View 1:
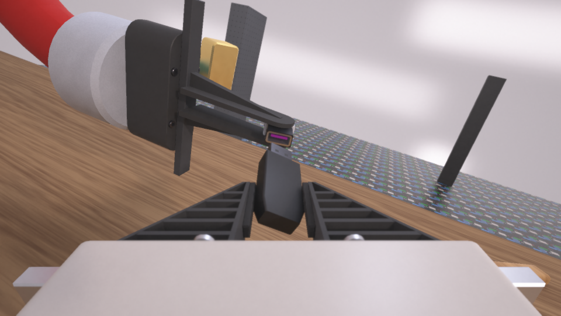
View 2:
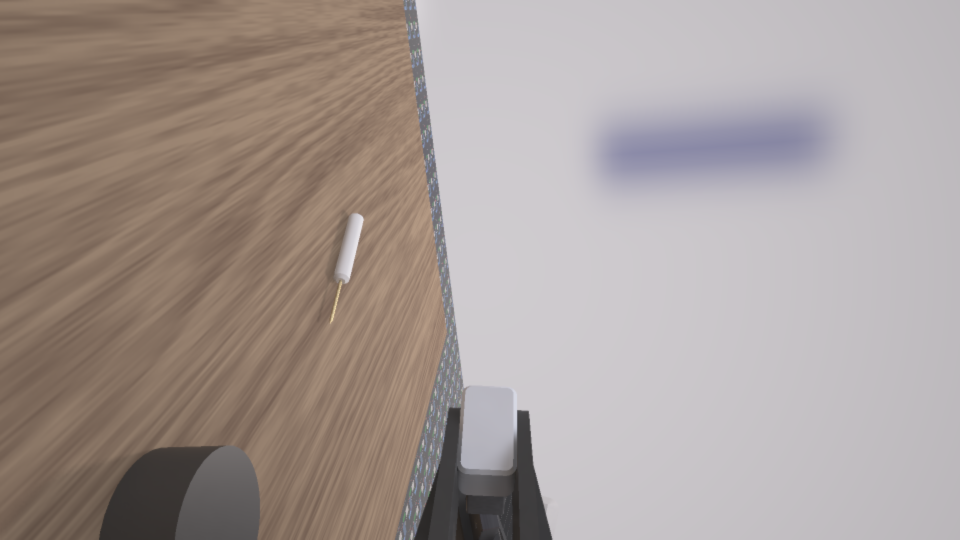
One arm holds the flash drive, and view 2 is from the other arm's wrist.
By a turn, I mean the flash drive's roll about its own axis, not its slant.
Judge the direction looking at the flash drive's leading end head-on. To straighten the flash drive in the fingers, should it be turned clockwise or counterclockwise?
Clockwise
